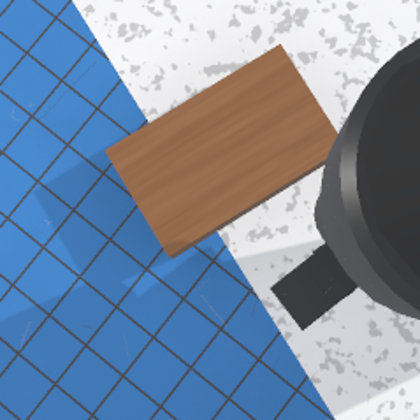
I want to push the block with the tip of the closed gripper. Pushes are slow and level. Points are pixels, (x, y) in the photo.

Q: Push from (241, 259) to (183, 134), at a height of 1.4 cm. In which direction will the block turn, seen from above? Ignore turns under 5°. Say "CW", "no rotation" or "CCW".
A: CW
